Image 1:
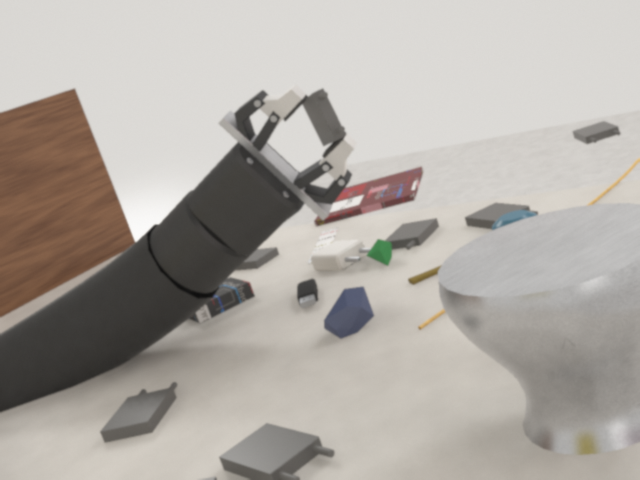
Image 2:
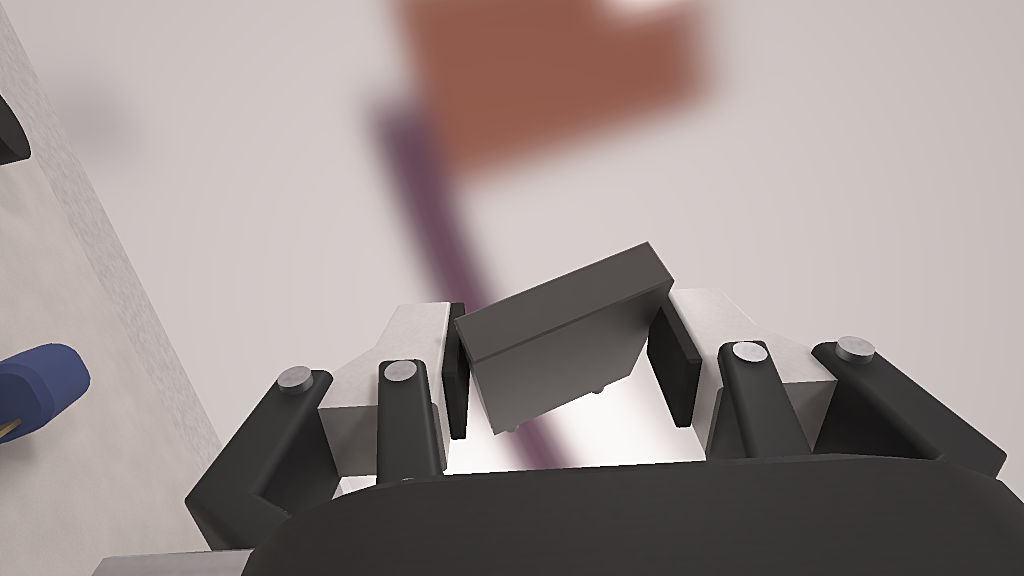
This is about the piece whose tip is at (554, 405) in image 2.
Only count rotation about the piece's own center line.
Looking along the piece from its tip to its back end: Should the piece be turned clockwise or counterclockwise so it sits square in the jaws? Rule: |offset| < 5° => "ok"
counterclockwise
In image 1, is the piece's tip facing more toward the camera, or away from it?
toward
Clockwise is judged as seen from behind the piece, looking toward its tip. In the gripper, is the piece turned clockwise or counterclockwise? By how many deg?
counterclockwise, 20.7°
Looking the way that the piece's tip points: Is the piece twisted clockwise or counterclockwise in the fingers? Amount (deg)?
counterclockwise, 20.7°
